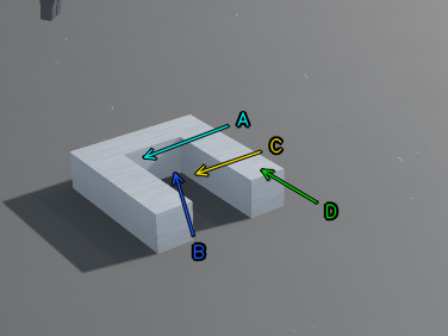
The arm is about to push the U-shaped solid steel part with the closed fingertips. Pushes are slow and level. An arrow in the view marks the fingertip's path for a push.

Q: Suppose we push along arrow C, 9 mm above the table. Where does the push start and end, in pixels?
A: From [260, 151] to [196, 173]

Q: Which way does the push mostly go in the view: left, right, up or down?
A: left

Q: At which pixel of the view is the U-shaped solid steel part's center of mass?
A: [169, 174]

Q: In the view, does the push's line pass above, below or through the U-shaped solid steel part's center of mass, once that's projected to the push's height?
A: Through it

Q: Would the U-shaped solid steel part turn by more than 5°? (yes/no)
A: no
